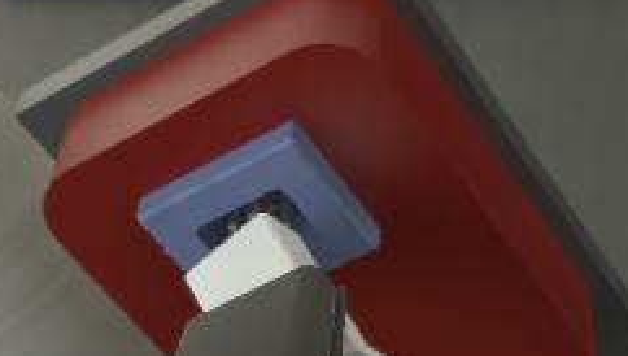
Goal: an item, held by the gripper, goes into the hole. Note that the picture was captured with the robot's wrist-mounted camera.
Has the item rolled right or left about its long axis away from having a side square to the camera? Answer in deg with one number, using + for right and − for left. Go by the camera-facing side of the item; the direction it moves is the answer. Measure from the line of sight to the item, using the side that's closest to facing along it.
-17
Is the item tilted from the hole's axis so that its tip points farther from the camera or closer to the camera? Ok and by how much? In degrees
9° closer
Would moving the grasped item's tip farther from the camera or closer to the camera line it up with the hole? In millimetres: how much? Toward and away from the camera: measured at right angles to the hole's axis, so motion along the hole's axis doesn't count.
0 mm
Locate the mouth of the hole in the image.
[258, 235]
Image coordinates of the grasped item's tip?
[241, 254]
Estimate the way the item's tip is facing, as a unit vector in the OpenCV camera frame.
[-0.50, -0.70, 0.52]
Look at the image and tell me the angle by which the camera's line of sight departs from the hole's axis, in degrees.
38
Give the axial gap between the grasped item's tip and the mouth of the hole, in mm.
3
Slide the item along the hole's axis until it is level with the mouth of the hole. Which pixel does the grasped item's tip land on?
[245, 236]
